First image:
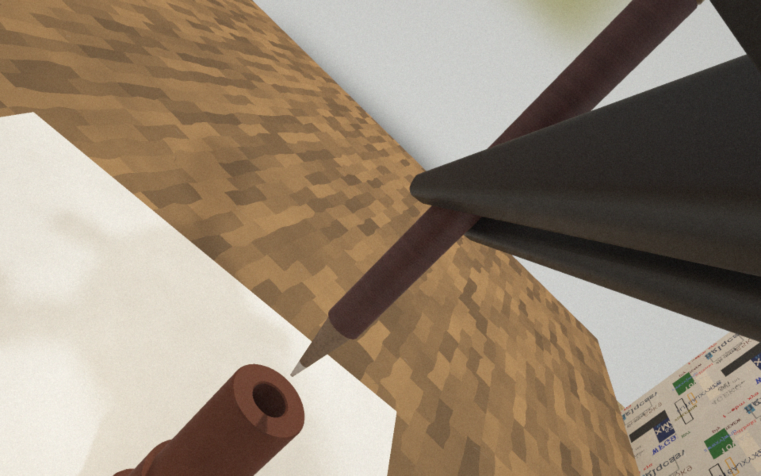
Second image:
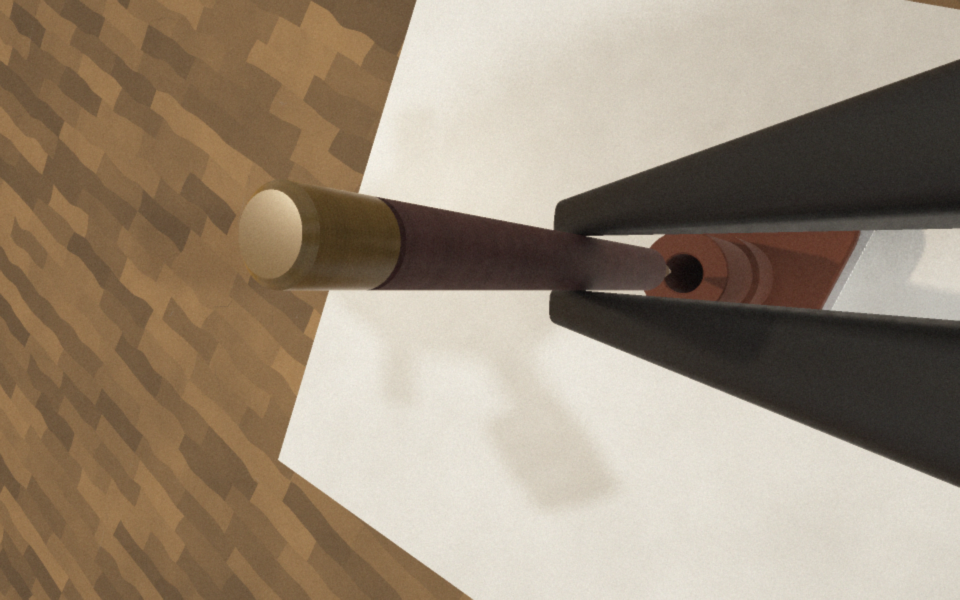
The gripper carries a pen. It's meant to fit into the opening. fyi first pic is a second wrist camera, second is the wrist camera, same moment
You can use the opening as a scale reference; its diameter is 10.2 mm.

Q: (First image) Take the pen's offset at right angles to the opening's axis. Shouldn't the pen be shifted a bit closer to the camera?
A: Yes

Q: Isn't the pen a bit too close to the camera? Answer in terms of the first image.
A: No

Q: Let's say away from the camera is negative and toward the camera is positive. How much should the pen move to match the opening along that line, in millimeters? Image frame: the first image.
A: +1 mm
